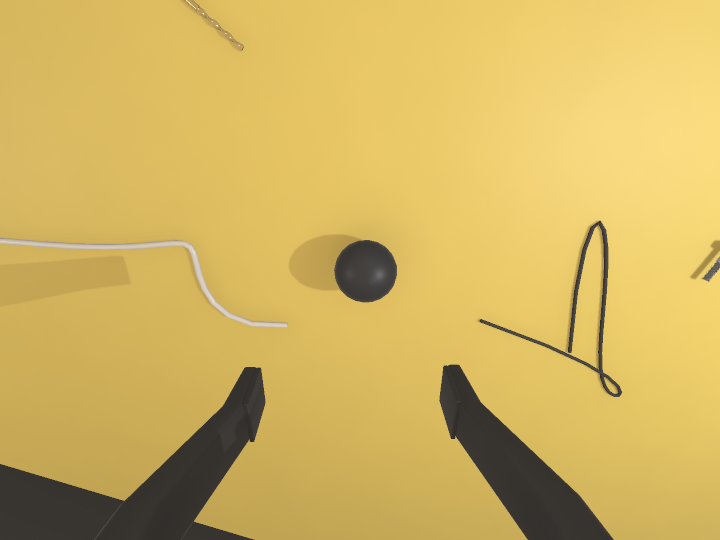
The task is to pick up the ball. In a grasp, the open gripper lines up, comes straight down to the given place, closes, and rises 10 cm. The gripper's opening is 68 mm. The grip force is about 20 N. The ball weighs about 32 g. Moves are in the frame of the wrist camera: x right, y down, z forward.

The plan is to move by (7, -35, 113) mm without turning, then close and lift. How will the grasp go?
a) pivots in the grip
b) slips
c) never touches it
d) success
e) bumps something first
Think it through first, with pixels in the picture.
Open fingertips: (317, 282) and (414, 281)
Their height above the table: 44 mm
Way in: clear.
The fingers overlap it by 3 mm from their tips.
They meet a corner or a slope.
That's too steep for friction to hold.
Answer: b

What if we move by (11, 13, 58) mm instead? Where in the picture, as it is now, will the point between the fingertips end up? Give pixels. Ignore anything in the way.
(374, 374)

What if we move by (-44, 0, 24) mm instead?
(256, 366)

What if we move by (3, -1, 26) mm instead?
(359, 363)

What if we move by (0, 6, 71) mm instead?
(355, 356)
